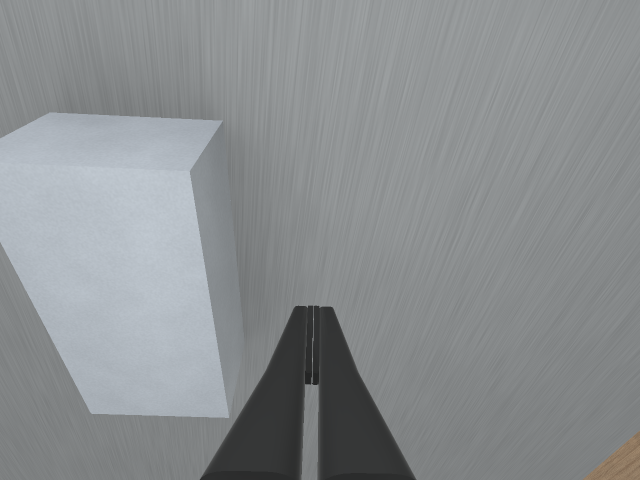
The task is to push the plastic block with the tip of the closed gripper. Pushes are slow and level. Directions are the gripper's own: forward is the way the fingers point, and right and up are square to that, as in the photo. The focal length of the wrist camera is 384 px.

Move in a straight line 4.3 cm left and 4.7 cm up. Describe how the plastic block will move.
It slides, and turns counterclockwise by about 20° (seen from above).

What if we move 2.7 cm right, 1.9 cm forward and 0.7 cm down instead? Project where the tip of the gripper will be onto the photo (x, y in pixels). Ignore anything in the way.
(377, 292)

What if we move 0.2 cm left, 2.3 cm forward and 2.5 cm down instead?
(308, 313)

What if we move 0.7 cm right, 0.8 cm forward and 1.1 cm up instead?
(332, 274)
